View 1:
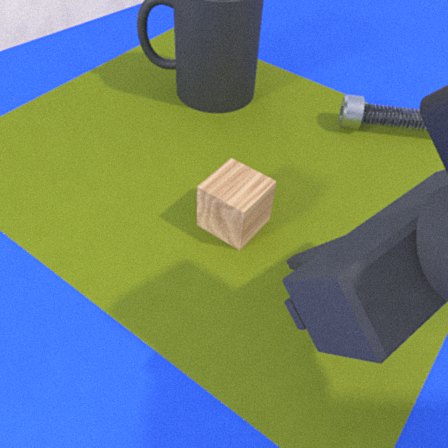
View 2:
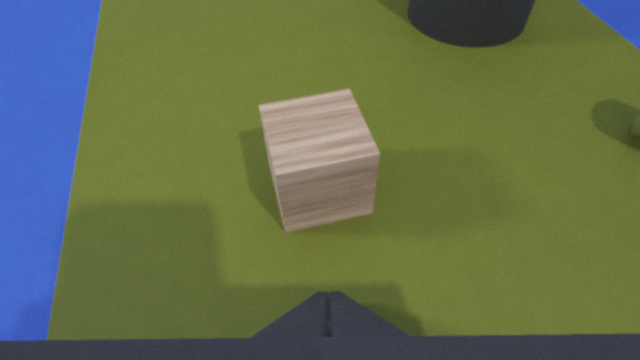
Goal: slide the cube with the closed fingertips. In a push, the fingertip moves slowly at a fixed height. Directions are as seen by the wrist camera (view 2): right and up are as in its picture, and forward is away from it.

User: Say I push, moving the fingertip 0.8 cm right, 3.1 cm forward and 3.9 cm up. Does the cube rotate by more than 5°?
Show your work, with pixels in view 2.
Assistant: The push goes from (329, 299) to (345, 193).
In view 2, it goes mostly up.
The center of mass is at (317, 161). Projected to the push's height, it's at (318, 180).
The push's line passes right of the center of mass.
Pushing up, right of the center of mass, turns it counterclockwise.
Answer: Yes

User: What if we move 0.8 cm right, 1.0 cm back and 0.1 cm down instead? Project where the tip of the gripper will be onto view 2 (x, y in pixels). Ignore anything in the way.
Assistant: (353, 310)

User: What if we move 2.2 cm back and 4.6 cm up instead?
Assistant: (330, 175)

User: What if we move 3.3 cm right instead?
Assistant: (416, 299)
